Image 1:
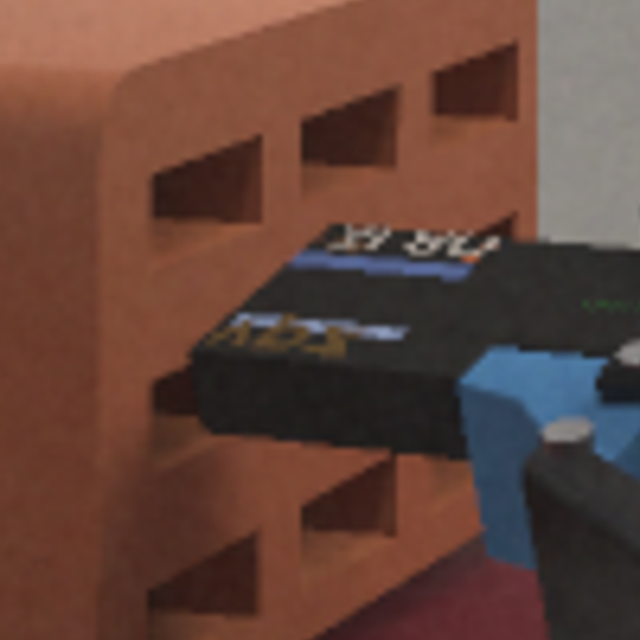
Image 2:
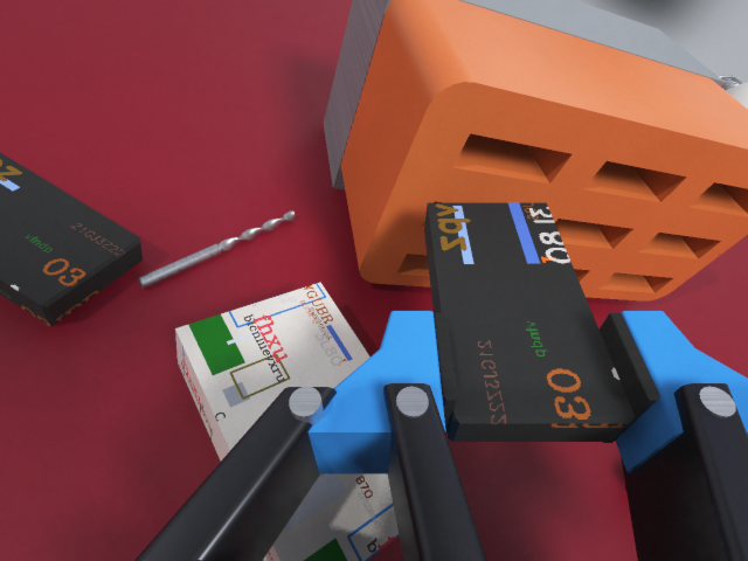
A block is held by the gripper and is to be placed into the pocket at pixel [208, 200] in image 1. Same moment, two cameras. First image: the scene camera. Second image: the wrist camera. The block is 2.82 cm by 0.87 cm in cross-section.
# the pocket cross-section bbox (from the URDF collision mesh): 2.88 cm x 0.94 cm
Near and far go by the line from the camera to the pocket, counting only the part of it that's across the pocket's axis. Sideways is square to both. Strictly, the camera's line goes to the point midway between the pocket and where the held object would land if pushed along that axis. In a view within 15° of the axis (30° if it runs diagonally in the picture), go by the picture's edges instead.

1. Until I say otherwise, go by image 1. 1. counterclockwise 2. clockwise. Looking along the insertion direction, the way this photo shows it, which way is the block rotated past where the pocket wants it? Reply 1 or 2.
1
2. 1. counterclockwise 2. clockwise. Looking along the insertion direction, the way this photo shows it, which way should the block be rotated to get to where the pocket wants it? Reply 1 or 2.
2
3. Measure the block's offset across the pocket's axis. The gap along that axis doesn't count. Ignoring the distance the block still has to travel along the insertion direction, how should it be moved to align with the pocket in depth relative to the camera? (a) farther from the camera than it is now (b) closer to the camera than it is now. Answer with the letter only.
a
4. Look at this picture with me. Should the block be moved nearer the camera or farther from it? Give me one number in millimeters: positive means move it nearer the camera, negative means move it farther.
-3.2 mm
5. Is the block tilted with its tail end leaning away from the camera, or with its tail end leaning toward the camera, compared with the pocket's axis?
Toward
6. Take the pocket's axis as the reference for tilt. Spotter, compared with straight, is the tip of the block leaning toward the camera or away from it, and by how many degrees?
Away from the camera, 10°
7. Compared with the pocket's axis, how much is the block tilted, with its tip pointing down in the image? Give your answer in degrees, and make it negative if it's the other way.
-1
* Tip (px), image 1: [262, 325]
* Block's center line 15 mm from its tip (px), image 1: [392, 337]
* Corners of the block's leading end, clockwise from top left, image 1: [186, 353], [322, 233], [334, 298], [199, 421]
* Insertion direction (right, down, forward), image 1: [-0.94, 0.01, 0.35]
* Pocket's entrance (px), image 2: [513, 160]
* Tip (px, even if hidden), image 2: [482, 214]
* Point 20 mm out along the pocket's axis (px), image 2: [545, 218]
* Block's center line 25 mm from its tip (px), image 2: [502, 292]
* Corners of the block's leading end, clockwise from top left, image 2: [430, 203], [541, 203], [533, 225], [427, 225]
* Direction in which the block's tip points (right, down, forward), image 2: [0.00, -0.75, 0.66]
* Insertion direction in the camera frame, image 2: [-0.16, -0.78, 0.60]
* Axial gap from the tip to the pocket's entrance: 8.2 mm
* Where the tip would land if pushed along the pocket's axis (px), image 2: [473, 192]
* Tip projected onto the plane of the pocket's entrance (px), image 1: [186, 319]
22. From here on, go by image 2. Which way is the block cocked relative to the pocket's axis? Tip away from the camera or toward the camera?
Away
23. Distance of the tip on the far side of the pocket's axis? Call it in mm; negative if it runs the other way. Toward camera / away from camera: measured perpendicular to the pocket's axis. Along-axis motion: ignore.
3.3
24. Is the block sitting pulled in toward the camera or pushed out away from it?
Pushed out away from the camera, 3.3 mm.
